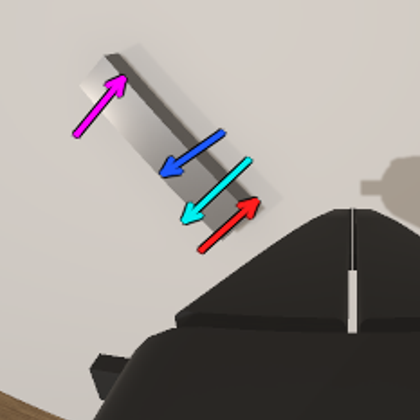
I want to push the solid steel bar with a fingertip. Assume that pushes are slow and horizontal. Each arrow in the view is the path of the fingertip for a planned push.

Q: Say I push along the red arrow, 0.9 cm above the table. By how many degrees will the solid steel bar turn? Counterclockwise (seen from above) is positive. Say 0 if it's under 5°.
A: 22
